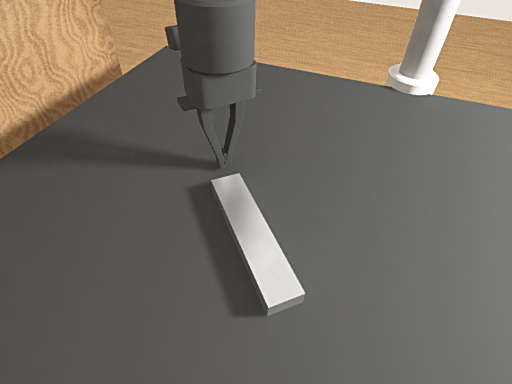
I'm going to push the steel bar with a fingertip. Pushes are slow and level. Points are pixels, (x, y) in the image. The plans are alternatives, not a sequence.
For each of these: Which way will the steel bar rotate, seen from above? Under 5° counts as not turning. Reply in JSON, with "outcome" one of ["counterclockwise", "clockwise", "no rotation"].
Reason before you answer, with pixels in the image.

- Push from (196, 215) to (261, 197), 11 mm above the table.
Center of mass: (251, 233)
Looking along the push, its line passes 43 mm left of the center of mass.
Pushing on the left turns it clockwise.
Answer: {"outcome": "clockwise"}

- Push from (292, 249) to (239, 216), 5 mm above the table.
Center of mass: (251, 233)
Looking along the push, its line passes 13 mm right of the center of mass.
Pushing on the right turns it counterclockwise.
Answer: {"outcome": "counterclockwise"}

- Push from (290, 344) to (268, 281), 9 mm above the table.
Center of mass: (251, 233)
Looking along the push, its line passes 1 mm right of the center of mass.
That leaves almost no lever to turn it.
Answer: {"outcome": "no rotation"}

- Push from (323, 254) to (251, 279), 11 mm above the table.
Center of mass: (251, 233)
Looking along the push, its line passes 52 mm left of the center of mass.
Pushing on the left turns it clockwise.
Answer: {"outcome": "clockwise"}

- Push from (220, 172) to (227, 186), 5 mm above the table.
Center of mass: (251, 233)
The line of the push goes through the center of mass.
That leaves almost no lever to turn it.
Answer: {"outcome": "no rotation"}

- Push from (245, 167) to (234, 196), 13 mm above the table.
Center of mass: (251, 233)
Looking along the push, its line passes 30 mm right of the center of mass.
Pushing on the right turns it counterclockwise.
Answer: {"outcome": "counterclockwise"}
